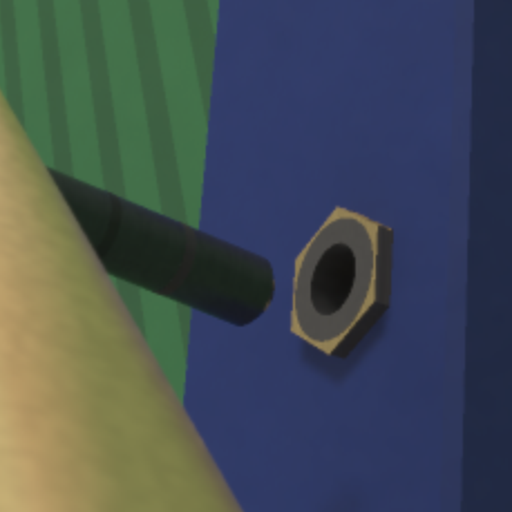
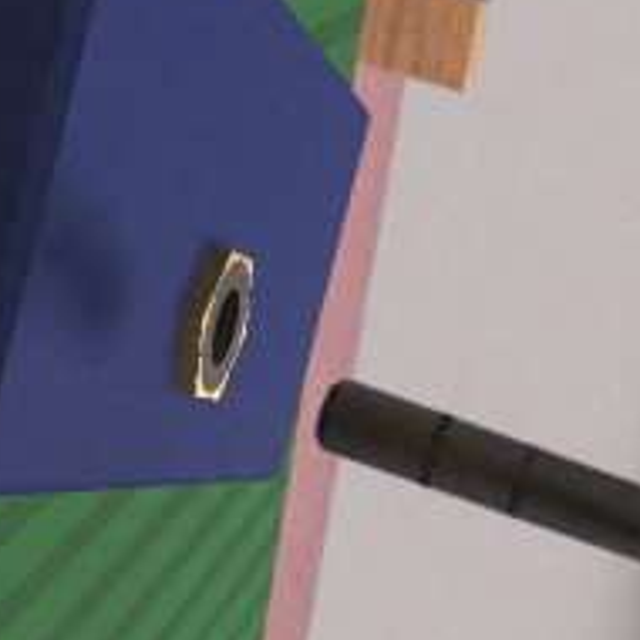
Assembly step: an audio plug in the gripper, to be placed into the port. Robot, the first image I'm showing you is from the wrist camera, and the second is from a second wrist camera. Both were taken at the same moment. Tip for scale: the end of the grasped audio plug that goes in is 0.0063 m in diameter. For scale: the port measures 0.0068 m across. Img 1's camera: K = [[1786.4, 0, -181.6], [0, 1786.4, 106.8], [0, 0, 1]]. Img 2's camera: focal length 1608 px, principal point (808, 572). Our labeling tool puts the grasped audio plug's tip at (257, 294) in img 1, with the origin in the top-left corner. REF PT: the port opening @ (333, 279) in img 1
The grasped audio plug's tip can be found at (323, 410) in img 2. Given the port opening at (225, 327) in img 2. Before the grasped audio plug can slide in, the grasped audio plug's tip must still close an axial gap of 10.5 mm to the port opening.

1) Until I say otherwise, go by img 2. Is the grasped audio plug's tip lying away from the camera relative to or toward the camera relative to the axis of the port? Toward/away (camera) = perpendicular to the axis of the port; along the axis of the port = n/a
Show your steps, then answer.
Img 2: tip at (323, 410), port at (225, 327)
Img 1: tip at (257, 294), port at (333, 279)
Let g be the gap along the axis, d the offset away from img 2's camera, and s the offset downward in img 2
s ≈ 4.5 mm
In img 2 it looks 8.9 mm out along the axis: 0.97 g + 0.25 d = 8.9
In img 1 it looks 3.2 mm across the axis (down is positive): -0.92 d - 0.4 s = 3.2
Solving: g = 10.6 mm, d = -5.4 mm
Answer: Toward
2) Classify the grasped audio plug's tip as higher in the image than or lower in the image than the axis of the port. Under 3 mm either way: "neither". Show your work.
Tip at (323, 410), port at (225, 327)
Gap along the axis ≈ 10.5 mm
Pushed straight in, it lands at (194, 375)
Its miss has a component of 54.8 px down in the image
Scale that way ≈ 12.07 px/mm
Offset = 54.8 / 12.07 = 4.5 mm
Answer: Lower
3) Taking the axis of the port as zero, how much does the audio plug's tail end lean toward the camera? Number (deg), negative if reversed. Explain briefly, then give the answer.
If it were straight, the audio plug would be seen about 79° from end-on
It's seen about 82° from end-on
Its tail end leans 82 - 79 = 3° away from the camera, so its tip points toward the camera
Answer: -3
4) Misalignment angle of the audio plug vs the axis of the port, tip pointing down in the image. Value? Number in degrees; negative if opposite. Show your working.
Tip at (323, 410)
20 mm back along its center line: (556, 493)
If it were straight, that would be at (562, 473)
The difference has a component of 21.0 px down in the image
At about 11.92 px/mm, that's 21.0 / 11.92 = 1.8 mm
Its tail end leans asin(1.8 / 20) = 5° that way, so its tip points up in the image
Answer: -5
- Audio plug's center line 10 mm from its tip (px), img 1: (162, 255)
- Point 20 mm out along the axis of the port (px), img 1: (140, 219)
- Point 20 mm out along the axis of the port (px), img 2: (458, 390)
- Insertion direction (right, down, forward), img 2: [-0.96, -0.25, -0.12]
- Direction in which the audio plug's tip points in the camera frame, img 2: [-0.93, -0.33, -0.18]
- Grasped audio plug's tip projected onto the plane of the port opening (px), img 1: (361, 326)
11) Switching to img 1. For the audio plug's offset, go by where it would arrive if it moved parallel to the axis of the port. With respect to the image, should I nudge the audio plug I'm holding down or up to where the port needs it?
up
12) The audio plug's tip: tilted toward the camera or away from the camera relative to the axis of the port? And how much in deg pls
Away, 3 deg
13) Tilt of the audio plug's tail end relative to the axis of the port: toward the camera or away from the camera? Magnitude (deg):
Toward, 3 deg
